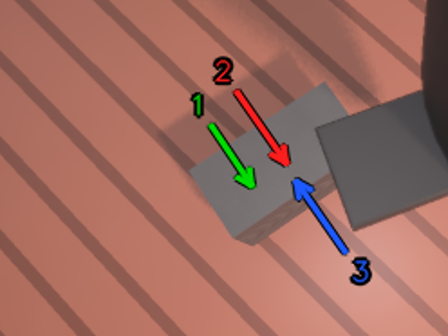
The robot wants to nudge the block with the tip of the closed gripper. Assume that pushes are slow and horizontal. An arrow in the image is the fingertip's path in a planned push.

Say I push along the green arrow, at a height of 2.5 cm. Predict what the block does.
It slides, and turns counterclockwise by about 30° (seen from above).
